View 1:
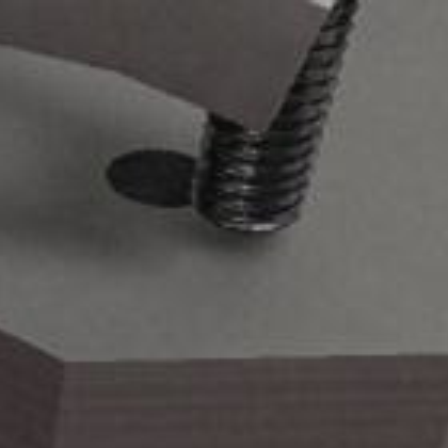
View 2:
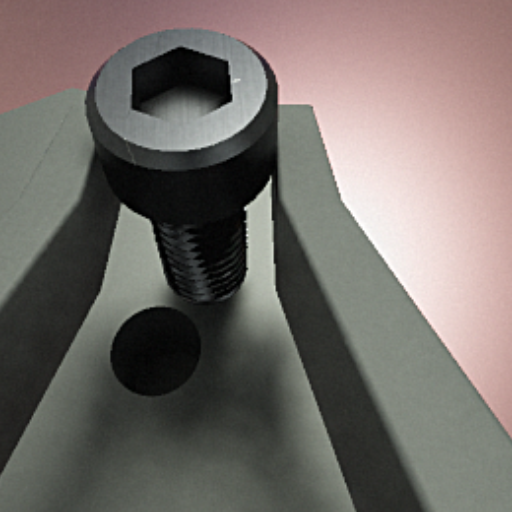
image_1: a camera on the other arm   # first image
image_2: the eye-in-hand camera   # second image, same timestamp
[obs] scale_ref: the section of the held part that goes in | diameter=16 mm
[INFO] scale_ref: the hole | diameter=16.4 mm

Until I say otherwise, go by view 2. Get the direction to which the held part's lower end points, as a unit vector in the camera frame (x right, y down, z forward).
[0.01, 0.63, 0.78]
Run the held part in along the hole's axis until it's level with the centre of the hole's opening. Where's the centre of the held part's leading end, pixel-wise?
[208, 277]
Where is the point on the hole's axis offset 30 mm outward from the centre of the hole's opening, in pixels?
[125, 273]
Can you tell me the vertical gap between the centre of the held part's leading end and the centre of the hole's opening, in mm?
4.0
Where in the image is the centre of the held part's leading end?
[206, 267]
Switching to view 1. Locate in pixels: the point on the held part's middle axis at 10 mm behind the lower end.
[261, 138]
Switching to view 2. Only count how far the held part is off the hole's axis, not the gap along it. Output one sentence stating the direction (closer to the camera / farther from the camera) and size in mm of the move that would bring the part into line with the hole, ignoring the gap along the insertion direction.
Move it 10.5 mm closer to the camera.
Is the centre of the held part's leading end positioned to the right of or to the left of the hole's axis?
right
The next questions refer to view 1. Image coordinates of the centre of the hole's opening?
[162, 177]
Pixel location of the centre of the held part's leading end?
[245, 204]
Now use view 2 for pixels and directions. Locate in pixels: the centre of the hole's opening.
[155, 349]
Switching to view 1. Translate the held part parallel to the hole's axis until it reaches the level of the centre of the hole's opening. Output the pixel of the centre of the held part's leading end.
[239, 230]
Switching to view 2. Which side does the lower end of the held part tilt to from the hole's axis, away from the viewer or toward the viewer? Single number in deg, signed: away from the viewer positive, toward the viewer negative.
-0.4
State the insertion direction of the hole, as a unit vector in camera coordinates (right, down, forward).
[0.03, 0.62, 0.79]
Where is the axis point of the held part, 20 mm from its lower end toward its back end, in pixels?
[198, 209]
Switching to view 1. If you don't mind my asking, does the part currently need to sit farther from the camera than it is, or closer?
farther
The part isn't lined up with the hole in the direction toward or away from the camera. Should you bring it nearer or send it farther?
Farther
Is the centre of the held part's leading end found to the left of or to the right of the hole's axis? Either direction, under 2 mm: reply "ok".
right
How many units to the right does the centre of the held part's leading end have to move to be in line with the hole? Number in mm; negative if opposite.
-12.2
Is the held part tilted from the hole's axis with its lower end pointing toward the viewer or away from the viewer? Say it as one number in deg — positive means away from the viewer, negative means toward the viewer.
1.0
